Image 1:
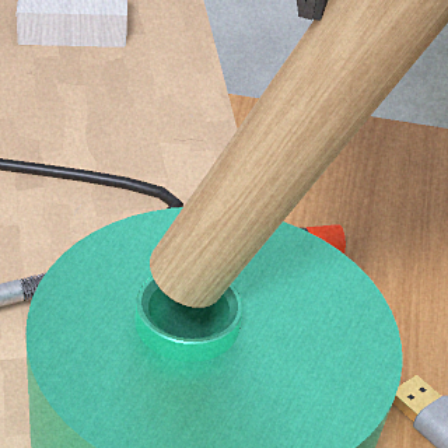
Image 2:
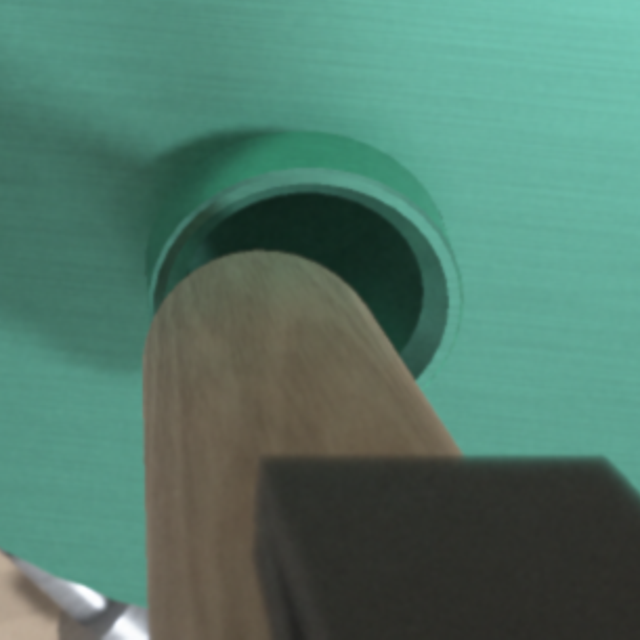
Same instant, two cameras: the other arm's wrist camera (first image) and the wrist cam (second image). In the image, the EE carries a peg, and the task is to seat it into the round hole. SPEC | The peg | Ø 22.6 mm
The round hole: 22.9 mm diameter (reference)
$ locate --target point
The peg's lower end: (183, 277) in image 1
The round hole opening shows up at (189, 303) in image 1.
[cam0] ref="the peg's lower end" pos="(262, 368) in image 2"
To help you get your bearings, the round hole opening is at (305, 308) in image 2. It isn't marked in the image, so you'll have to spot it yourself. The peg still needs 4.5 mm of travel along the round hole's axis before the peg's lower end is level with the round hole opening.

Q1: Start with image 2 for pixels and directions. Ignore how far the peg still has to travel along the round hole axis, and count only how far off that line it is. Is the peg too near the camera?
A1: No
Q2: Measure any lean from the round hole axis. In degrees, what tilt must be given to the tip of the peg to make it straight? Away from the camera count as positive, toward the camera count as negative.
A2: -22°
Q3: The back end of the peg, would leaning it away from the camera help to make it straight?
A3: Yes
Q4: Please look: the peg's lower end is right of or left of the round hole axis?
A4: left
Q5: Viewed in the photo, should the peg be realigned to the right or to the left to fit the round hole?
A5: Right
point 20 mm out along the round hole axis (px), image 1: (196, 250)
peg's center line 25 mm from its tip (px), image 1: (226, 222)
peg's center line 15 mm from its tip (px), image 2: (275, 408)
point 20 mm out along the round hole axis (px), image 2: (332, 439)
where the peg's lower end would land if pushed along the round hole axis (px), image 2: (258, 340)
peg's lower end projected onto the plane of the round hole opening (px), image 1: (182, 289)
